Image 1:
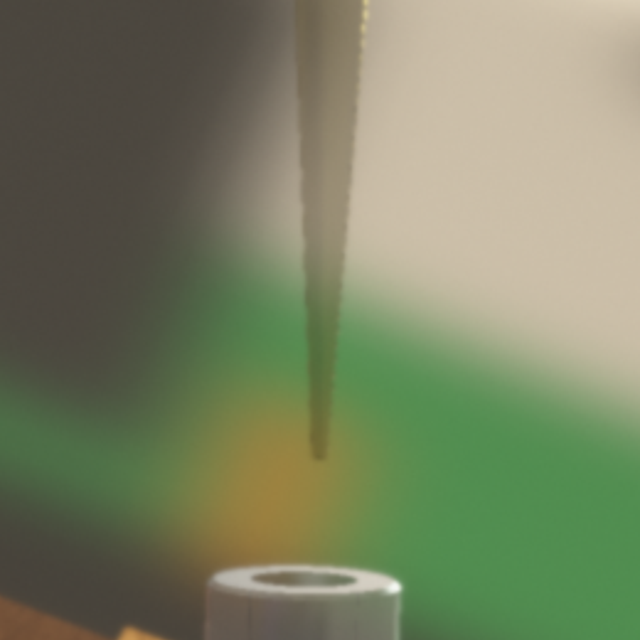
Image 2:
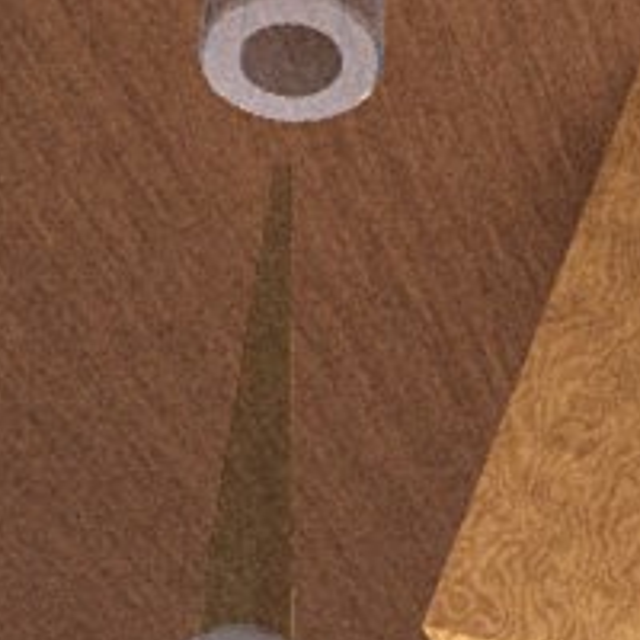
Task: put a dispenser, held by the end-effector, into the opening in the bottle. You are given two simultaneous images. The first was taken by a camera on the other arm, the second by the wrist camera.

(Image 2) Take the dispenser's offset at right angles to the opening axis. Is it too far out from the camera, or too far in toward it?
Too far out from the camera, 2.1 mm.

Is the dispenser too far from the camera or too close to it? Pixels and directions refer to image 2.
Too far from the camera, by 2.1 mm.

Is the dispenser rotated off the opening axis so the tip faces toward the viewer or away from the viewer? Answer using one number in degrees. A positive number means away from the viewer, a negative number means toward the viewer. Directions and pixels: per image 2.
+2

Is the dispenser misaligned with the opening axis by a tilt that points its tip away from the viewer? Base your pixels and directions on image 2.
Yes

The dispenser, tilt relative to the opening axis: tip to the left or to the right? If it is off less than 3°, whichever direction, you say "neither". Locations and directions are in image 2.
neither
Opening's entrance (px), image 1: (304, 579)
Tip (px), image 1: (319, 457)
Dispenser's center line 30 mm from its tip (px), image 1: (329, 50)
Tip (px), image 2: (282, 166)
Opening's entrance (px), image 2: (290, 61)
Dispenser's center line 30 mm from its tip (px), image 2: (253, 518)
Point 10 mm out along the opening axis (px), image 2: (283, 160)
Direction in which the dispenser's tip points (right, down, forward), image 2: [0.02, -0.74, 0.67]
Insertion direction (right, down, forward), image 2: [0.02, -0.76, 0.64]
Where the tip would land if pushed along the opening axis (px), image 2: (289, 80)
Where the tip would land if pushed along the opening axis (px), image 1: (315, 575)

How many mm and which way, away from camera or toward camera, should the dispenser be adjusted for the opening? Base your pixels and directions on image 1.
2.0 mm toward the camera.

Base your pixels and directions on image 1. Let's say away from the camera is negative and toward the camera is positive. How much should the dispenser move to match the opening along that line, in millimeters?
+2.0 mm
